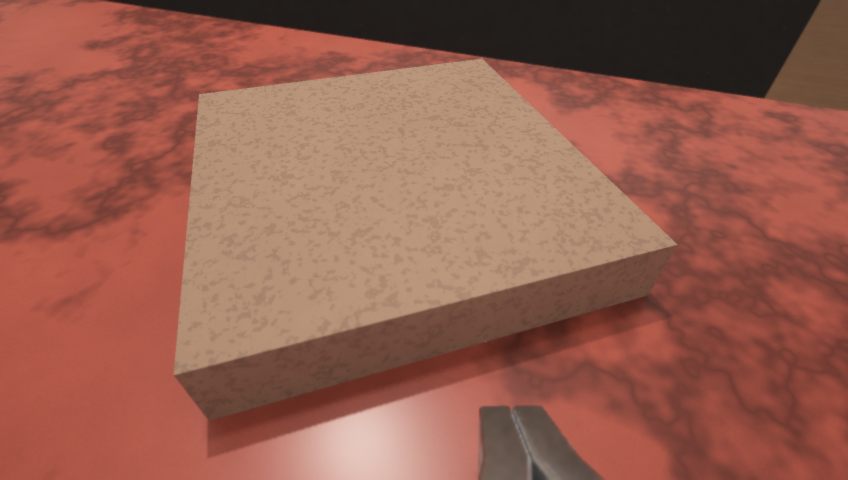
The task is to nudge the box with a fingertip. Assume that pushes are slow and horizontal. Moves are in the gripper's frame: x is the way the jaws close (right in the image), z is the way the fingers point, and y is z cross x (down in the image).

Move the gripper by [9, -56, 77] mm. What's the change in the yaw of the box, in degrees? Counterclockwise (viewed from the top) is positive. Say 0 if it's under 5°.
20

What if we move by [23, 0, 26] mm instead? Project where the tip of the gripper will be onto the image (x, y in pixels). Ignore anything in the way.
[570, 391]
